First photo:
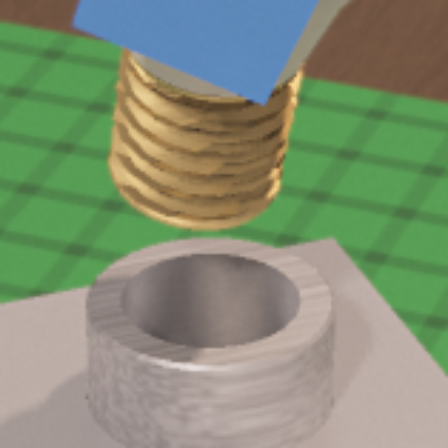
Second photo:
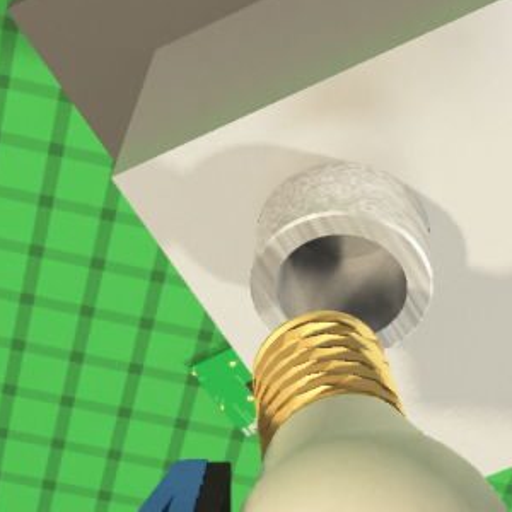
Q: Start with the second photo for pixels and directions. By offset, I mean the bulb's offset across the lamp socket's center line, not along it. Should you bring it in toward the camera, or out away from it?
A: In toward the camera

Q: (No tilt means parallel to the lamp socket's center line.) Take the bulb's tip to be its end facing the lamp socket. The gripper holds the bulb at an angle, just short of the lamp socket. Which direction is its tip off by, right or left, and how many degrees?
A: Left, 11 degrees

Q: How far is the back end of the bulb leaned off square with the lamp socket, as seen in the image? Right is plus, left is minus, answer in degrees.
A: 11°

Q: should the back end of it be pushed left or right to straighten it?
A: left

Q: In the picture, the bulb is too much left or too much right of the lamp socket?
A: Too much left

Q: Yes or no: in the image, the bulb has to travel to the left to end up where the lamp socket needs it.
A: No

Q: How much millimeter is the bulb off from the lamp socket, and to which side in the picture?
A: 2.5 mm to the left

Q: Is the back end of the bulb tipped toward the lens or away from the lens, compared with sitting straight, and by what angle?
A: Toward the lens, 9°

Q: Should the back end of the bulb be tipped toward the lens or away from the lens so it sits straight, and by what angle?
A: Away from the lens, 9°
